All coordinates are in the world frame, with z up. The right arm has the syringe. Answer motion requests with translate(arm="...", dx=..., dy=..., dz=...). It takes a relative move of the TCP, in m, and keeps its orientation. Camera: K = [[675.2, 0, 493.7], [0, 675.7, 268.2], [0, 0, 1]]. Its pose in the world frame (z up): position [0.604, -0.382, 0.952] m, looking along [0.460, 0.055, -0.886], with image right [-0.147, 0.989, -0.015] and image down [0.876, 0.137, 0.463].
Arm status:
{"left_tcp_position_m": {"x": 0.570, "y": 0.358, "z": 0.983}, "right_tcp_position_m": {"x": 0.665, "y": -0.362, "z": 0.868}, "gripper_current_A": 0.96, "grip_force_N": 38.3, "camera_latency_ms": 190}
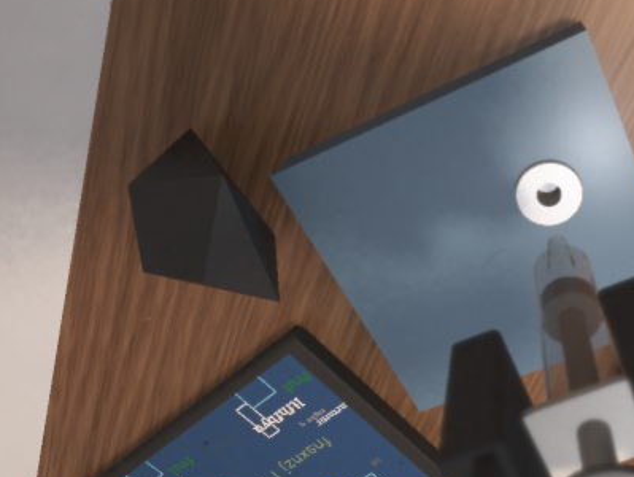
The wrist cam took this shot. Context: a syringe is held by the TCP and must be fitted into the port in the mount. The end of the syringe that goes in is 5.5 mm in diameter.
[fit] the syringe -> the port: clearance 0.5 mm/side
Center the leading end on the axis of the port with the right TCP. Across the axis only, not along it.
translate(arm="right", dx=-0.002, dy=-0.001, dz=0.000)
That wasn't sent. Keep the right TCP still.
translate(arm="right", dx=0.000, dy=0.000, dz=0.000)
